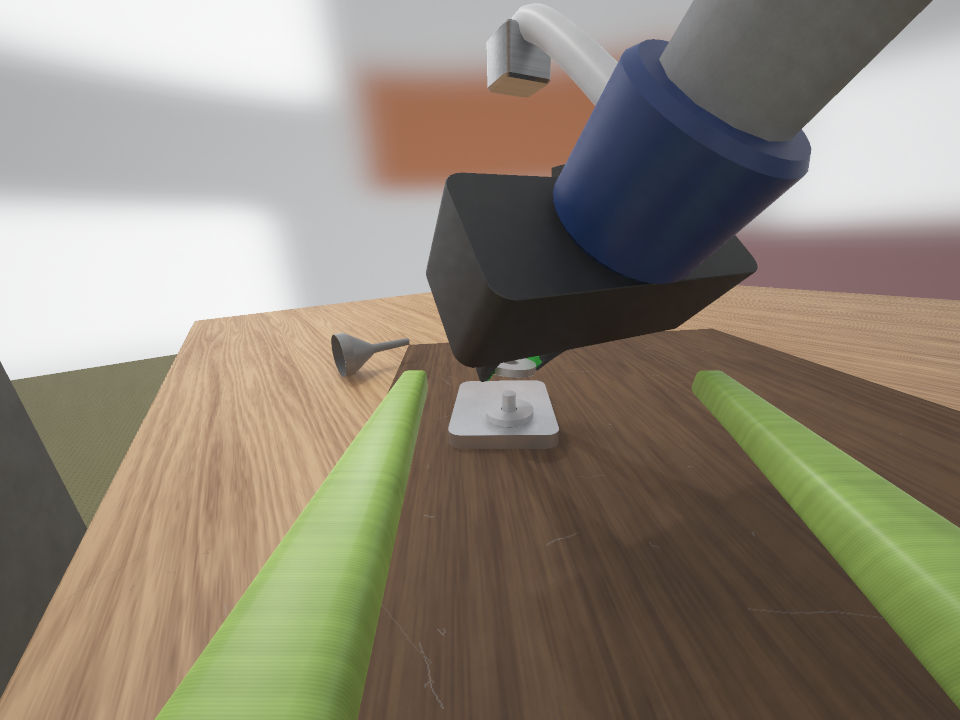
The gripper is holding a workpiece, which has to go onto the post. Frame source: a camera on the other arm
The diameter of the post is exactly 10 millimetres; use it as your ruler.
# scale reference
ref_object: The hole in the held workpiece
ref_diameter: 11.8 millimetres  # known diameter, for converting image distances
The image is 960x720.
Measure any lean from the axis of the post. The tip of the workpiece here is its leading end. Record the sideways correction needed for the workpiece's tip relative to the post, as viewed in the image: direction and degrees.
Right, 6.5°

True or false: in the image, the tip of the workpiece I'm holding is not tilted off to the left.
False

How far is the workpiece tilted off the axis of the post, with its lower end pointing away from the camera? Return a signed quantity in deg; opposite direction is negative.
-3.6

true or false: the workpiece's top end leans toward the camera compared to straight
false
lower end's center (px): [509, 369]
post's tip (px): [508, 393]
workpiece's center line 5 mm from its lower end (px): [510, 362]
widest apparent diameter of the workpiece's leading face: 51 px
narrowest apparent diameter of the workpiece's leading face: 15 px
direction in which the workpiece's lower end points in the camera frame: [-0.08, 0.96, 0.27]
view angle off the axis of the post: 65.4°
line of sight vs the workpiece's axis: 73.1°
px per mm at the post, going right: 1.4
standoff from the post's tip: 19 mm
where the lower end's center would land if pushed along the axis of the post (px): [509, 394]
